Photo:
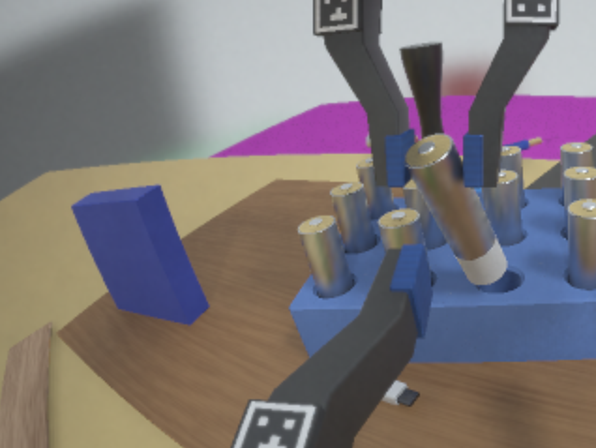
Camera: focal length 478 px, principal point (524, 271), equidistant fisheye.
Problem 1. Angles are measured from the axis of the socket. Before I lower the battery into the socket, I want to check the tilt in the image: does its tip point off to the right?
Yes
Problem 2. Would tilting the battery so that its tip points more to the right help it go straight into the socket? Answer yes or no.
no
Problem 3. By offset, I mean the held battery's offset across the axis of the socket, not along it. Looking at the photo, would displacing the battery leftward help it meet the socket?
No
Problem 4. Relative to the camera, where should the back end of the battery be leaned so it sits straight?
Away from the camera
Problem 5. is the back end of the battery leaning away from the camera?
no
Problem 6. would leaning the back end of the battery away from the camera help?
yes
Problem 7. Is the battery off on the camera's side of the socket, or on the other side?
the camera's side
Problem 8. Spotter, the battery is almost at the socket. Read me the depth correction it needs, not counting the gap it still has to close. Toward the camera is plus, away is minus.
-5.0 mm
